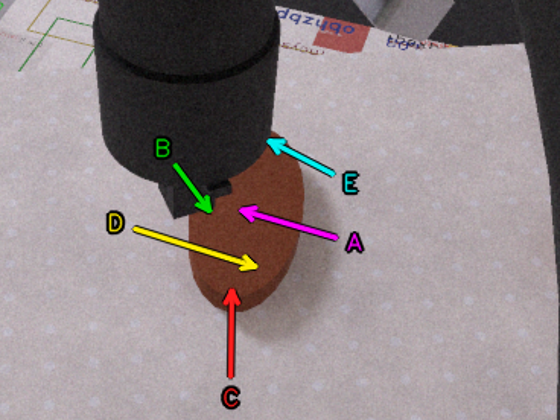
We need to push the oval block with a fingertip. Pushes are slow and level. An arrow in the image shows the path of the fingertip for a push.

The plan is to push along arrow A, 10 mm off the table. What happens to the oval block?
It slides along with almost no turn.

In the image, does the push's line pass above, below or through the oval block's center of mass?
Through it

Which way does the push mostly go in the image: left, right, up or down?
left

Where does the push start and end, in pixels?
From [335, 237] to [242, 210]
